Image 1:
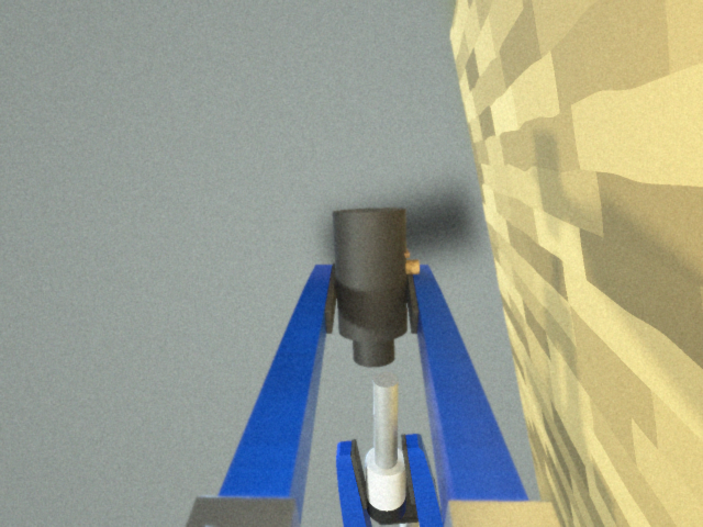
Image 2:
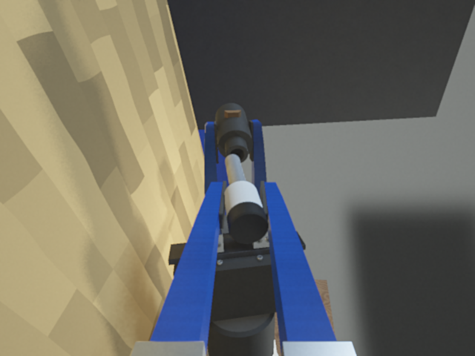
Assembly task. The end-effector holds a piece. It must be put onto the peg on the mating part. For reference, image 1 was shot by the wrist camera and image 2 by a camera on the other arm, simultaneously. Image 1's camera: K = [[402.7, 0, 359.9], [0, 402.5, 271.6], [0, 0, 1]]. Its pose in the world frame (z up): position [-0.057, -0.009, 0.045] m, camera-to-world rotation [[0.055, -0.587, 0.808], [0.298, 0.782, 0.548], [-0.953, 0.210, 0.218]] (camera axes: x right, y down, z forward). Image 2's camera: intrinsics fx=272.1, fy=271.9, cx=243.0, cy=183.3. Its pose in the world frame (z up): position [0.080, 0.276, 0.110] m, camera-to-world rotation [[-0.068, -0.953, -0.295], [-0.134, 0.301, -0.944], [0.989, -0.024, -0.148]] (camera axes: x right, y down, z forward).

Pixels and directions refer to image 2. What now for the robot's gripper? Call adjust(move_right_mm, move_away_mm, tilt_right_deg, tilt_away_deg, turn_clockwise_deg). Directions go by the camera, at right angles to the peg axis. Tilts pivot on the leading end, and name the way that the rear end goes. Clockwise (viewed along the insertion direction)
adjust(-4.1, -1.1, -3, 10, 0)

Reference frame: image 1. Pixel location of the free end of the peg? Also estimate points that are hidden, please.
(385, 379)

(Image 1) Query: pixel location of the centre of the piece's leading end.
(374, 358)

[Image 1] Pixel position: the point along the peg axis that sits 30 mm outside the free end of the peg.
(385, 308)

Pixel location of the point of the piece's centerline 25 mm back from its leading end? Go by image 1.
(371, 293)

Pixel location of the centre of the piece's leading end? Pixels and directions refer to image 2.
(237, 154)

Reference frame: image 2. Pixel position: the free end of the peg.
(232, 161)

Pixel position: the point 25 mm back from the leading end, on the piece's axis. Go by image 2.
(233, 135)

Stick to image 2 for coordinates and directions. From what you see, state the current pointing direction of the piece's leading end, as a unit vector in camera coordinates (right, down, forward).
[0.12, 0.65, -0.75]

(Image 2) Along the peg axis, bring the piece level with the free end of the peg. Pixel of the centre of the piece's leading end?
(238, 160)

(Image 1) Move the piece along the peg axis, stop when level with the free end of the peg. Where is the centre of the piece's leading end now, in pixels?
(374, 379)
